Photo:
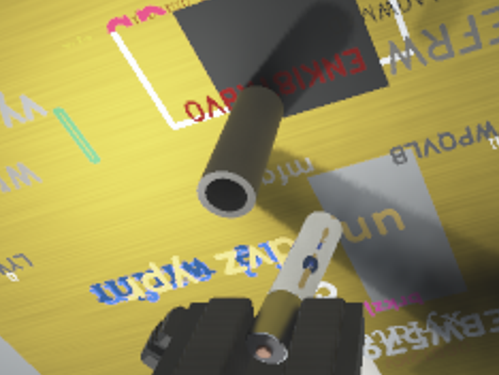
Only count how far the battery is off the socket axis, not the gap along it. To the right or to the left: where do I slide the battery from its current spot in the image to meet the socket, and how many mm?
To the left, 28.1 mm

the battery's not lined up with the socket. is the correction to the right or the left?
to the left

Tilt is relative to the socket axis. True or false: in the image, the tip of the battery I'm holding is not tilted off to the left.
True

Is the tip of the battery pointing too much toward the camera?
Yes

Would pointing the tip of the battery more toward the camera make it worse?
Yes

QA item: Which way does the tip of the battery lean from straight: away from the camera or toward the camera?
The tip leans 4° toward the camera.
